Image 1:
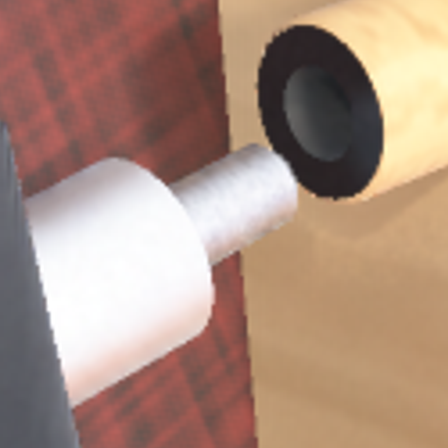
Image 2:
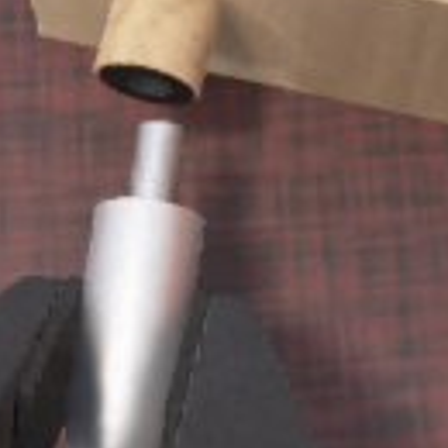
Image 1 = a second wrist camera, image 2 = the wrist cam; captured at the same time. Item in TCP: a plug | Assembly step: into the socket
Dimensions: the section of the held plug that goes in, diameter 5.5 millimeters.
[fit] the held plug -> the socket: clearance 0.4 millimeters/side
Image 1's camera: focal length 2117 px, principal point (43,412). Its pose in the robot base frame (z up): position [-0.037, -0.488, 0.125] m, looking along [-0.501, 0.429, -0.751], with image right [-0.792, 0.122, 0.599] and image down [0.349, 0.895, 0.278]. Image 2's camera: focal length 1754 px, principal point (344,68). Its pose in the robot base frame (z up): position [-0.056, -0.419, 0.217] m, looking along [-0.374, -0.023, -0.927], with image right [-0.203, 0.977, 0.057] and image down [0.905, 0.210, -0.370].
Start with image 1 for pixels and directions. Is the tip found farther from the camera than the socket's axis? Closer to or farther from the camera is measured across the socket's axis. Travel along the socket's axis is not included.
Yes
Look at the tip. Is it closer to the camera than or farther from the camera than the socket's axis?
Farther
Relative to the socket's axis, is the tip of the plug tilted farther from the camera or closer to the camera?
Closer
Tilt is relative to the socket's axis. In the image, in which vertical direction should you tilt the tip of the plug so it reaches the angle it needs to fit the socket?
Down
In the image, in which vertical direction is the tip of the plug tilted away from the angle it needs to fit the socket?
Up
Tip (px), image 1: (276,179)
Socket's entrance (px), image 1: (318,113)
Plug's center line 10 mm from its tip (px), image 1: (157,243)
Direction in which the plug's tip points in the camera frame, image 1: [0.77, -0.44, 0.45]
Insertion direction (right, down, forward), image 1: [0.79, -0.35, 0.50]
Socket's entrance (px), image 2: (146,84)
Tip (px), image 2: (163,123)
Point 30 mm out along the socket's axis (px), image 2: (78,336)
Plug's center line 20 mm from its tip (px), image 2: (138,294)
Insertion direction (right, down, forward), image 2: [0.20, -0.91, 0.37]
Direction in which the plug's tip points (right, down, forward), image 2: [0.10, -0.92, 0.37]
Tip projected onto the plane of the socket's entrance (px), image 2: (172,89)
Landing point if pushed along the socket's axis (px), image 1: (325,159)
